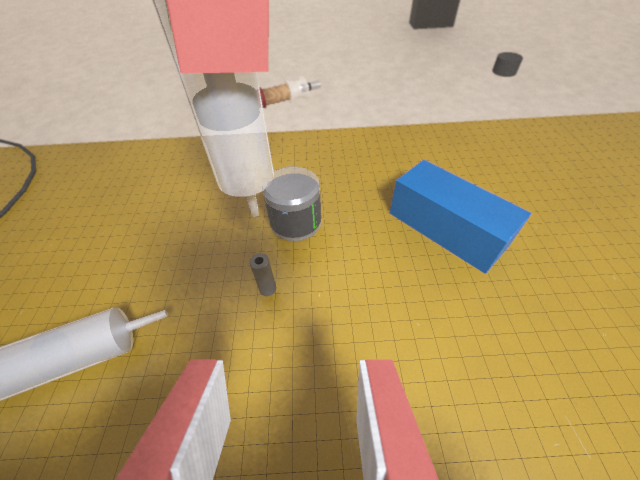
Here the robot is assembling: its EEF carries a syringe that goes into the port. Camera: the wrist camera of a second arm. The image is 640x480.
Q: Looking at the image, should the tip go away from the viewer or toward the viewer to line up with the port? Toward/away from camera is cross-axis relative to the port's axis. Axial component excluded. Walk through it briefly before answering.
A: Tip at (255, 214), port at (259, 260)
Gap along the axis ≈ 26.9 mm
Pushed straight in, it lands at (265, 250)
Its miss has a component of 8.2 px away from the viewer
Scale that way ≈ 1.52 px/mm
Offset = 8.2 / 1.52 = 5.4 mm
Answer: toward
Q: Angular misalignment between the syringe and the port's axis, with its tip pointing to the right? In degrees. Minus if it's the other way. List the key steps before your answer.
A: Tip at (255, 214)
50 mm back along its center line: (227, 108)
If it were straight, that would be at (226, 108)
The difference has a component of 1.3 px to the right
At about 3.07 px/mm, that's 1.3 / 3.07 = 0.4 mm
Its top leans asin(0.4 / 50) = 0° that way
Answer: 0
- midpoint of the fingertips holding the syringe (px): (214, 44)
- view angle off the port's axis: 38°
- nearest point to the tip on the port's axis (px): (247, 224)
